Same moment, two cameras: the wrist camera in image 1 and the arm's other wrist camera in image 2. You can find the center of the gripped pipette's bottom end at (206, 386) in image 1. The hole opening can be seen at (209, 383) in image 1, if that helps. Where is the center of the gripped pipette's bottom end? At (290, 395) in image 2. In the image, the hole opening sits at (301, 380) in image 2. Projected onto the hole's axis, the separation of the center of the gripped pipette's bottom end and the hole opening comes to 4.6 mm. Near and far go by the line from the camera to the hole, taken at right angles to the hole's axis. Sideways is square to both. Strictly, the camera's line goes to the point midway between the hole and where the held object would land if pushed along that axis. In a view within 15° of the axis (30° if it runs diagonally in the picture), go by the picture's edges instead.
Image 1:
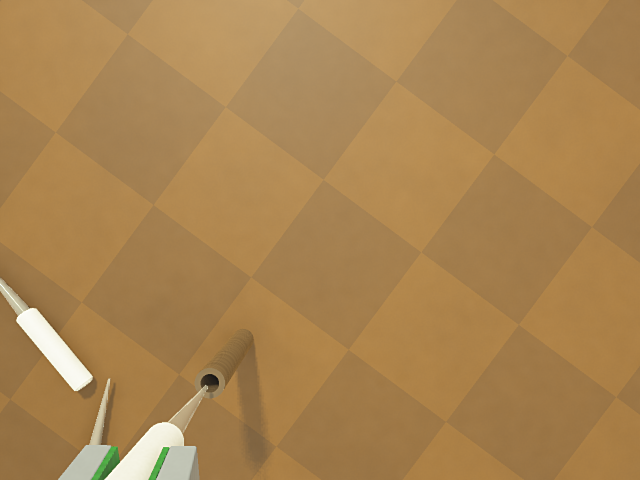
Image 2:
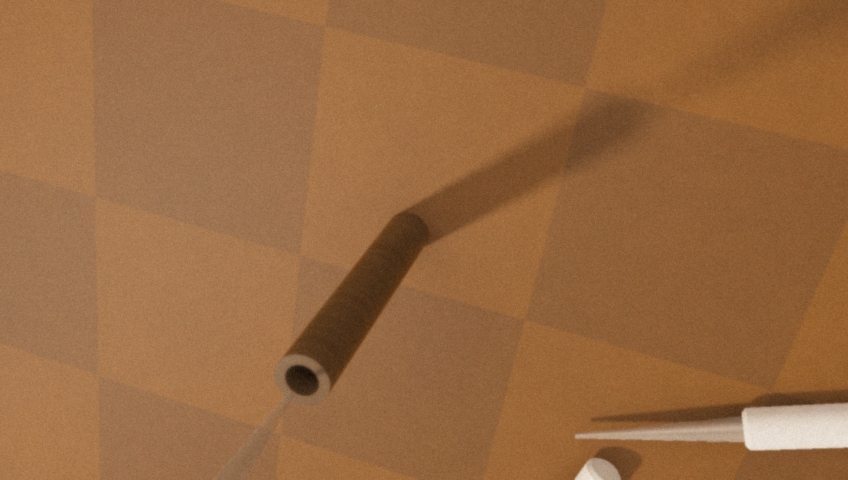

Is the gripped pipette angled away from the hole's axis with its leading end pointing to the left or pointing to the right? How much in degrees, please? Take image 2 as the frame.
0°
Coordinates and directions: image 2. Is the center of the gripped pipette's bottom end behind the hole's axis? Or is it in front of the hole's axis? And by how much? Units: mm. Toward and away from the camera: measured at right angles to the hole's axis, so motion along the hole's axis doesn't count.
0 mm
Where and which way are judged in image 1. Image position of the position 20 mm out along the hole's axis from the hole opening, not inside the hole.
(193, 404)
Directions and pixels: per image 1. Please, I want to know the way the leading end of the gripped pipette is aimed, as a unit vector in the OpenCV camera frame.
[0.00, -0.01, 1.00]
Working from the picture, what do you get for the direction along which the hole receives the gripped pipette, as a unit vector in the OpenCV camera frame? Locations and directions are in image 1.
[0.00, -0.01, 1.00]
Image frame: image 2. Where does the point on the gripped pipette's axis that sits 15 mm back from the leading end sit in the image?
(250, 450)
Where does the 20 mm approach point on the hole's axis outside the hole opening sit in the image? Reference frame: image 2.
(251, 451)
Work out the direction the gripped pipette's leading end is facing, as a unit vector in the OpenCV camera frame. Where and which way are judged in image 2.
[0.27, -0.40, 0.88]
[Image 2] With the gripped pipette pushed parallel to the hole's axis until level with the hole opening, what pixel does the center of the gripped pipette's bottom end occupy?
(300, 380)
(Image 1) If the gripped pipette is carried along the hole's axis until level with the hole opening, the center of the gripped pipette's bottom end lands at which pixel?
(209, 382)
